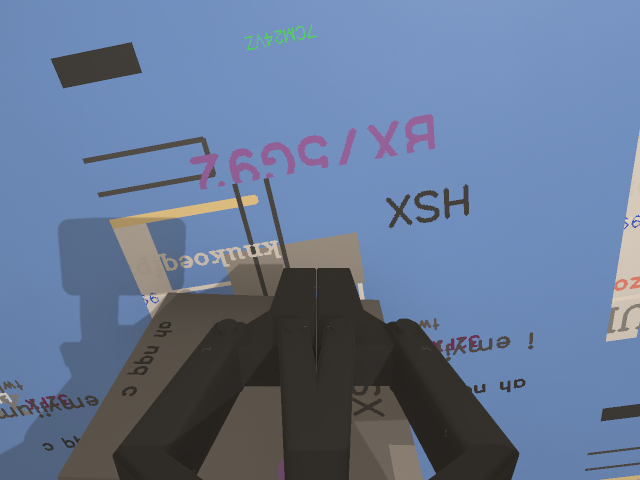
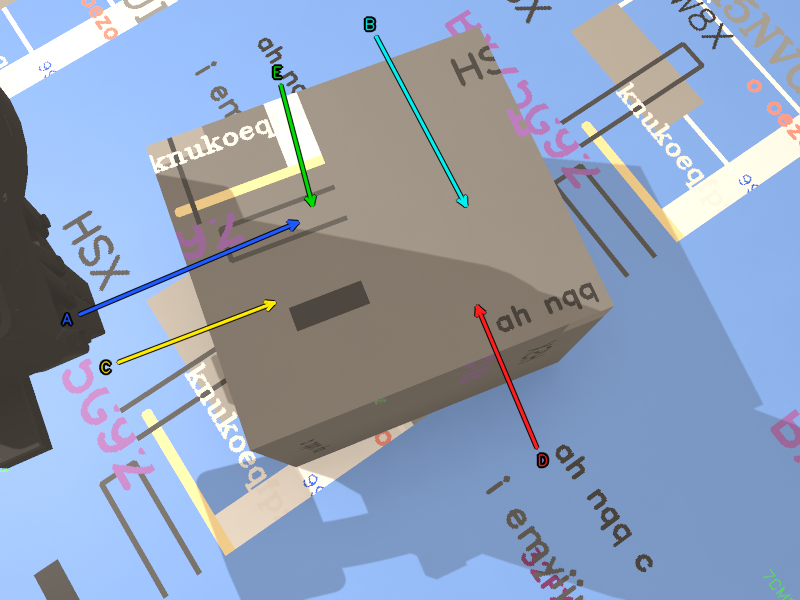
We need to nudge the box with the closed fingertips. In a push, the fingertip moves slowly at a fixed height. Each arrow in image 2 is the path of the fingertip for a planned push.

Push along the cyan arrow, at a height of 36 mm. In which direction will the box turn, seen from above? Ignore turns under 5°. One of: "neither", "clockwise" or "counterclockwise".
clockwise
